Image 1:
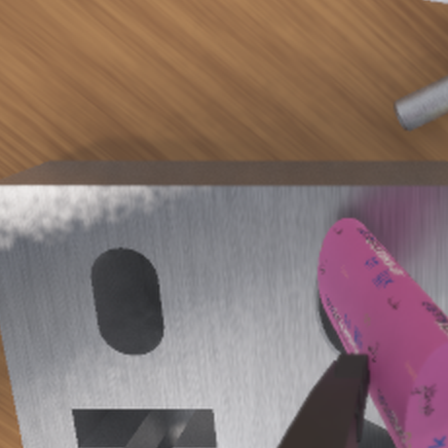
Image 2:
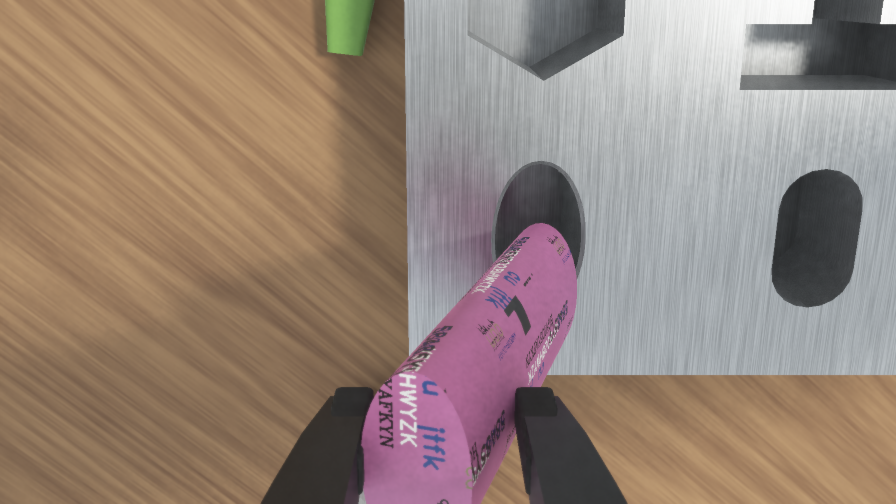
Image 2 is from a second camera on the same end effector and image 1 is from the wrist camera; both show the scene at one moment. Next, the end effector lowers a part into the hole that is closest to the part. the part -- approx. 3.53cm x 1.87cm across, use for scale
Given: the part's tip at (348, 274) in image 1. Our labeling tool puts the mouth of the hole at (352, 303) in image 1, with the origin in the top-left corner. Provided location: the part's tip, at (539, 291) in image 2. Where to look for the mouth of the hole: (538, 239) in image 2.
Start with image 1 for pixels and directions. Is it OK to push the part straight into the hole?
No. Tilt the part's tail end 18° left and 6° to the far side, pivoting on its tip. Move the part 3.5 mm right and 11.1 mm to the far side. Then slide it straight in.
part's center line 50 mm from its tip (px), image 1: (396, 344)
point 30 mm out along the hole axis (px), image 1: (340, 345)
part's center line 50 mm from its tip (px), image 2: (482, 375)
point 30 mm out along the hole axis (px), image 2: (553, 279)
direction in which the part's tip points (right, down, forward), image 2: [0.33, -0.28, 0.90]
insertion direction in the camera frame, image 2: [0.00, -0.29, 0.96]
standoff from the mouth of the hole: 5.8 mm
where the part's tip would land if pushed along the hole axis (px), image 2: (537, 283)
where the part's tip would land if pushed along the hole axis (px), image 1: (350, 267)
